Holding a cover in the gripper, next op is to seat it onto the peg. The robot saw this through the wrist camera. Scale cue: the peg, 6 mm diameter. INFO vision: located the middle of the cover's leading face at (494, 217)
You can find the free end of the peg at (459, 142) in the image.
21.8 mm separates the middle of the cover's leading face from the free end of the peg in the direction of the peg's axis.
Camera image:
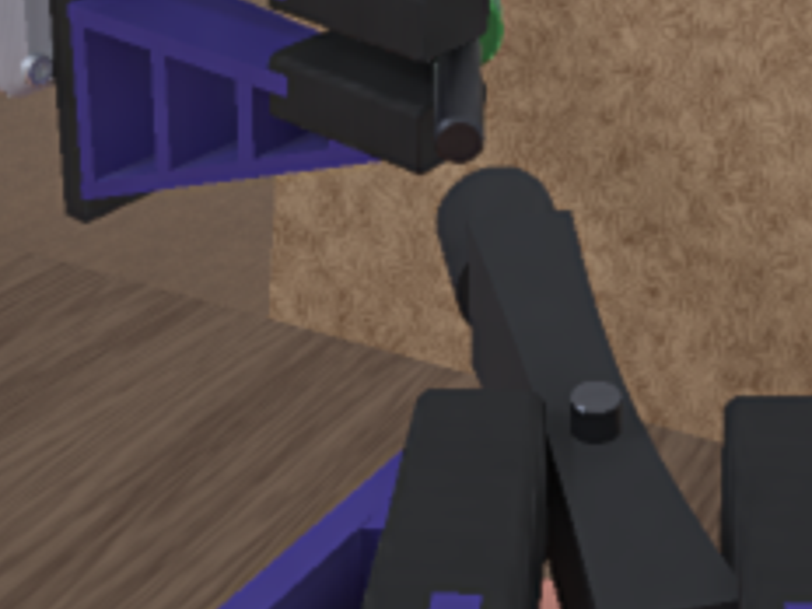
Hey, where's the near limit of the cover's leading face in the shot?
(493, 164)
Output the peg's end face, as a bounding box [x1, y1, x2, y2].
[437, 122, 481, 162]
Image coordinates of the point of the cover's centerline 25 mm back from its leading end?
(546, 360)
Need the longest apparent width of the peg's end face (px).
44
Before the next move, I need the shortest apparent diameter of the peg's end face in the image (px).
40
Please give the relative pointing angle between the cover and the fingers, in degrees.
16
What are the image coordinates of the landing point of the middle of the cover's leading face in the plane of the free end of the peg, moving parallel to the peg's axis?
(488, 129)
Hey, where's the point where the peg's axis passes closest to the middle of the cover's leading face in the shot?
(460, 231)
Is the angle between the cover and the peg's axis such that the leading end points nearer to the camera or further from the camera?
Nearer
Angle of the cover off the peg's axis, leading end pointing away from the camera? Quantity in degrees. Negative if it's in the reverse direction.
-3
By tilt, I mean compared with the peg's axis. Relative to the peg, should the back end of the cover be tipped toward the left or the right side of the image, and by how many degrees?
Toward the left side, 9 degrees
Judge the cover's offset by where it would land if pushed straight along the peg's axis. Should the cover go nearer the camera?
No
